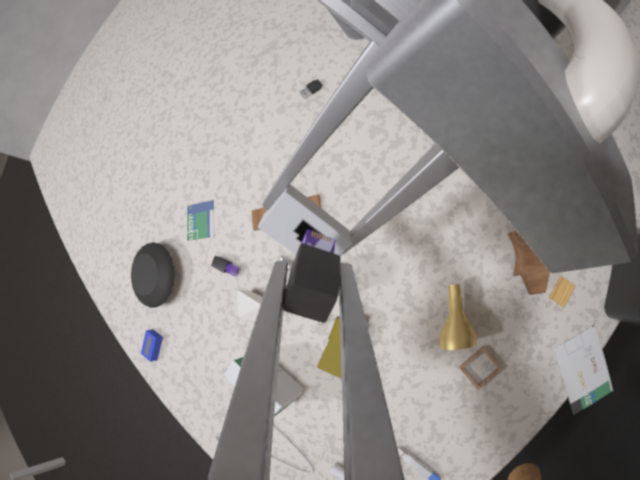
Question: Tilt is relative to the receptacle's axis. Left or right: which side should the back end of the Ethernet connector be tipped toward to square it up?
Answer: Right

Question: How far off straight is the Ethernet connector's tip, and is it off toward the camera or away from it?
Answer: 8°, toward the camera

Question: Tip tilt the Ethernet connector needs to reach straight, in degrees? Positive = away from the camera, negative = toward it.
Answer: +8°

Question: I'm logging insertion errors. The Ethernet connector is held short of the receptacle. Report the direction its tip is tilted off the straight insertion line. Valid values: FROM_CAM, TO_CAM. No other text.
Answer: TO_CAM

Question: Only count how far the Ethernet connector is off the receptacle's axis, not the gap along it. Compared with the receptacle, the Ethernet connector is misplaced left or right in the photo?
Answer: Right

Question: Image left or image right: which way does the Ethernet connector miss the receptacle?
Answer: Image right

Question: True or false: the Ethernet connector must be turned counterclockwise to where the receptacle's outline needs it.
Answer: False

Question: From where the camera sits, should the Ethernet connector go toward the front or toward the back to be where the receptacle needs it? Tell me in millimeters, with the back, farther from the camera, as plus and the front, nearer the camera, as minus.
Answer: +6 mm
